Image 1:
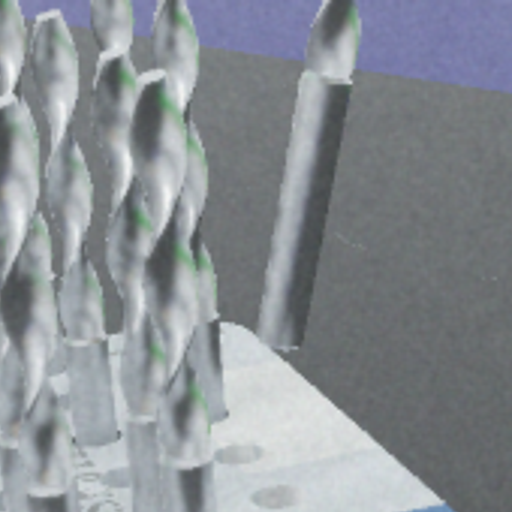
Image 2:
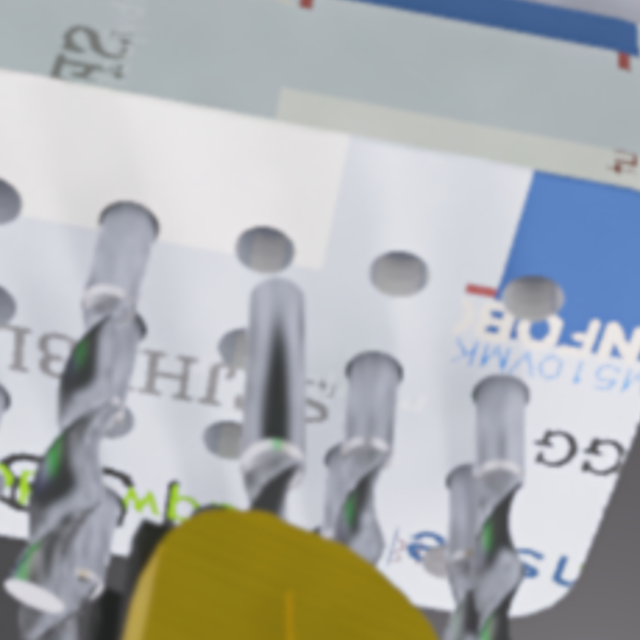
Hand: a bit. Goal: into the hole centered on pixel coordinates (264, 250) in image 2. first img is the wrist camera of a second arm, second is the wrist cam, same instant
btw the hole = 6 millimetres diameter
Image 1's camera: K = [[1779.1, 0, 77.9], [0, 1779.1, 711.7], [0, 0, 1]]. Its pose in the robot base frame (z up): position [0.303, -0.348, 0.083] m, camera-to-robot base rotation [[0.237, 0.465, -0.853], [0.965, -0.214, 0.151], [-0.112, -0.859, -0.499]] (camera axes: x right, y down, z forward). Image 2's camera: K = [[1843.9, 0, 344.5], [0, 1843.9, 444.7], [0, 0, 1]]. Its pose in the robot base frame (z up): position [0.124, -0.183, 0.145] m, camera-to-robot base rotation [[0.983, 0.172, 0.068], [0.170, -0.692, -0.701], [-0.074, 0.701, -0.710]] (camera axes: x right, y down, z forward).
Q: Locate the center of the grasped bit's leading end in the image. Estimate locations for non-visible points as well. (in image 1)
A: (278, 343)
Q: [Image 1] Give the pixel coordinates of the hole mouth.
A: (239, 454)
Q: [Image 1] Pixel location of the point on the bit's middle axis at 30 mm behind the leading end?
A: (331, 51)
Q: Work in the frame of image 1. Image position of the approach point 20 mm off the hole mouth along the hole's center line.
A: (226, 277)
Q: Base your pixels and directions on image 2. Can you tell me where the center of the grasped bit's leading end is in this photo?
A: (277, 299)
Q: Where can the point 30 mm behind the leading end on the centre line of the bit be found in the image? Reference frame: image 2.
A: (272, 486)
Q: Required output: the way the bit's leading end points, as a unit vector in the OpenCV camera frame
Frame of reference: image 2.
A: [-0.02, -0.54, 0.84]
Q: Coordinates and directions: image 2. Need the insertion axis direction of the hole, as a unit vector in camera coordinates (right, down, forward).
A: [0.07, -0.70, 0.71]
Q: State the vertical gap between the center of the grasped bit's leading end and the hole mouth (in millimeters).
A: 12.4 mm
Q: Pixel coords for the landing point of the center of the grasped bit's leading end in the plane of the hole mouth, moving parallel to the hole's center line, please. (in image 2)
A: (290, 214)
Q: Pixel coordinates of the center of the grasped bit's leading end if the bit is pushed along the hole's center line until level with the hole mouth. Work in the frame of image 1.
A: (284, 451)
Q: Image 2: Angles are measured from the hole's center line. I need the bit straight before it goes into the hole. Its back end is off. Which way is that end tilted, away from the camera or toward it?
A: Toward the camera.
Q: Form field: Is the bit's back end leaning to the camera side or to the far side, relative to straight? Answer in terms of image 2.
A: The back end leans 13° to the camera side.
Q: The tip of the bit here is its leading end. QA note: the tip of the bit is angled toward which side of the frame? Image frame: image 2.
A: Left
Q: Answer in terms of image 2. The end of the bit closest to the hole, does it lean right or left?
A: It leans left.
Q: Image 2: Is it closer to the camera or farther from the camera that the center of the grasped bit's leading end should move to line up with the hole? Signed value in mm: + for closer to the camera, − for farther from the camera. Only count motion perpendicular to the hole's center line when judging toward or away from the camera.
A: -4.7
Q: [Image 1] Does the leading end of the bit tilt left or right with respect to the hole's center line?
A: Left
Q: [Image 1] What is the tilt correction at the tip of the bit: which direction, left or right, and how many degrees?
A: Right, 13°
